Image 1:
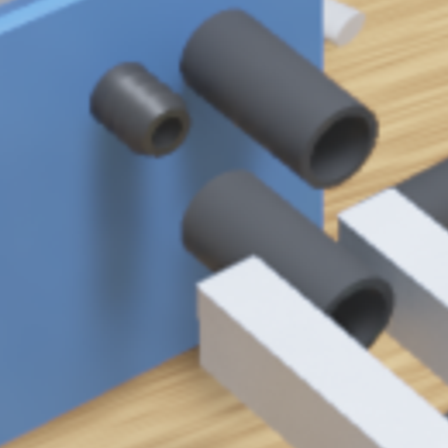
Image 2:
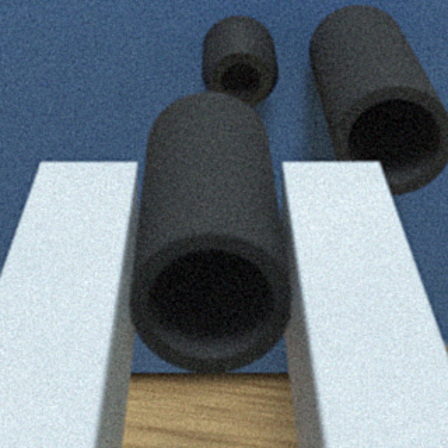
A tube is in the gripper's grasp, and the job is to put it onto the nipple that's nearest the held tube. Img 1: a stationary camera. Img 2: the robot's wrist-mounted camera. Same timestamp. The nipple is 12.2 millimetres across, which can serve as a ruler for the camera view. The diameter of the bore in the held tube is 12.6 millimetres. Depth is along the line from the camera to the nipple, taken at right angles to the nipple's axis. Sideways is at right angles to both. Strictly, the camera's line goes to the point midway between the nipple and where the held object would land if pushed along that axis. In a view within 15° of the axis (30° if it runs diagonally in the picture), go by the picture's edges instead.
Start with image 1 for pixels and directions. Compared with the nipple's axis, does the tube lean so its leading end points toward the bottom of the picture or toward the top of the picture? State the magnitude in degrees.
1° down
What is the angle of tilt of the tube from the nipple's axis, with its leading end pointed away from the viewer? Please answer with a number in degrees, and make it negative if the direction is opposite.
0
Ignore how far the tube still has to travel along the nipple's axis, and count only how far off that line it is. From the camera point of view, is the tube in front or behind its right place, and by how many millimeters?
In front, 3 mm
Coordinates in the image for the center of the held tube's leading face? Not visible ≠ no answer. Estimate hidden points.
[220, 212]
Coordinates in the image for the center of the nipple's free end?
[167, 132]
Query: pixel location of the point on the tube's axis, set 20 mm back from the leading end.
[297, 276]
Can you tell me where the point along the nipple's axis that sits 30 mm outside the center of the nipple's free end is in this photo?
[277, 225]
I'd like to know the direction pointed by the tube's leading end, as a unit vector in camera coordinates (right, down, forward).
[-0.71, -0.46, 0.53]
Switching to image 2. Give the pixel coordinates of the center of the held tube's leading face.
[207, 147]
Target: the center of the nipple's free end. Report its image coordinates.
[240, 81]
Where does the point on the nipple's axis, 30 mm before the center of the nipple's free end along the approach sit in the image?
[248, 176]
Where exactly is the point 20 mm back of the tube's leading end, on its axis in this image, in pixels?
[209, 228]
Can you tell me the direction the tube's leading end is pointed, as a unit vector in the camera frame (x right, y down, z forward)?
[-0.01, -0.30, 0.95]
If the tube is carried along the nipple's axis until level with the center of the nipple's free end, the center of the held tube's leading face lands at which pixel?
[208, 82]
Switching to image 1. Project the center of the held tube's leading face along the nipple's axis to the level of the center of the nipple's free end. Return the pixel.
[141, 145]
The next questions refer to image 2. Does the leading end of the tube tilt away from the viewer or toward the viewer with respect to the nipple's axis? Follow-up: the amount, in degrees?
0°
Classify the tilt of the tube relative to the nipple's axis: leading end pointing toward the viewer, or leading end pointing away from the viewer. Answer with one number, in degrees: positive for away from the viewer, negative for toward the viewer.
0
